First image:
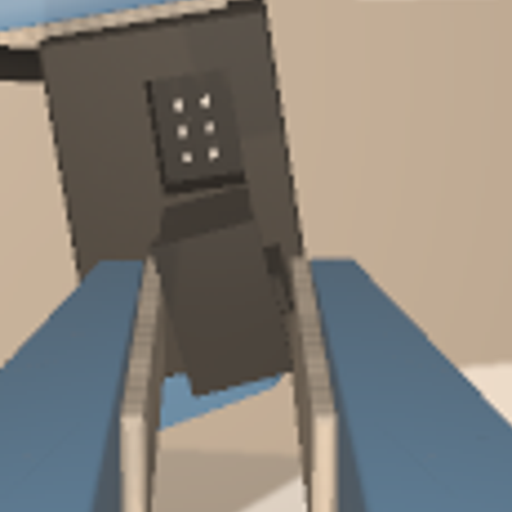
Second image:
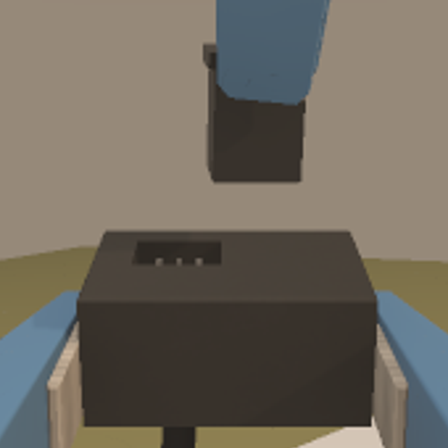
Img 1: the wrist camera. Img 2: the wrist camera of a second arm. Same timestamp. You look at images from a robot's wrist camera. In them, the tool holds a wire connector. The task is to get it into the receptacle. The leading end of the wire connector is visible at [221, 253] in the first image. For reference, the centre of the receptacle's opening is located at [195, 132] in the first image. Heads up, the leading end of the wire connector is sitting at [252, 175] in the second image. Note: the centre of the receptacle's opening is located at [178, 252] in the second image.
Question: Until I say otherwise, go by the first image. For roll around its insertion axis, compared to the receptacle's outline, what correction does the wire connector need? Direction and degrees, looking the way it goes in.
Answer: Clockwise 6°
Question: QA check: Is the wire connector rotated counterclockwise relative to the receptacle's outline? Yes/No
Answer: Yes
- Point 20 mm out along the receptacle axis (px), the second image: [175, 92]
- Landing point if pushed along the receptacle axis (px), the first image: [223, 227]
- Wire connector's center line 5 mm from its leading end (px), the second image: [253, 135]
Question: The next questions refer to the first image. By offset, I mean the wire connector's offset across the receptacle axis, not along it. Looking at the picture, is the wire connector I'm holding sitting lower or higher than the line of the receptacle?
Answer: lower
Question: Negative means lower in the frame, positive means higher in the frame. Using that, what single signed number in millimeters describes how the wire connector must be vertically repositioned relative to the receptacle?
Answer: +8.8 mm
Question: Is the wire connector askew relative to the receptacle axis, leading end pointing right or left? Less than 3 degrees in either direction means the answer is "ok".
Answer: ok
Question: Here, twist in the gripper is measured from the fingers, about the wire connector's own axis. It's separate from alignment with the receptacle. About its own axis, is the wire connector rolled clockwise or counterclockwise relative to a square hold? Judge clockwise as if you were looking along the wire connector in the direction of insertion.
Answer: Counterclockwise
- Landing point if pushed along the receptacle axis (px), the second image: [251, 249]
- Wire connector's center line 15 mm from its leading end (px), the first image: [223, 309]
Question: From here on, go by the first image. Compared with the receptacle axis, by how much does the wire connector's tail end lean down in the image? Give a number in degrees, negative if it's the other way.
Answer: 2
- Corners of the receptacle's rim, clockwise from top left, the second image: [137, 241], [222, 241], [221, 265], [131, 265]
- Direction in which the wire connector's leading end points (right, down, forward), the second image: [-0.03, 0.96, 0.27]
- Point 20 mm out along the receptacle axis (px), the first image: [186, 175]
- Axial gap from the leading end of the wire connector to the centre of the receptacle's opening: 9.6 mm
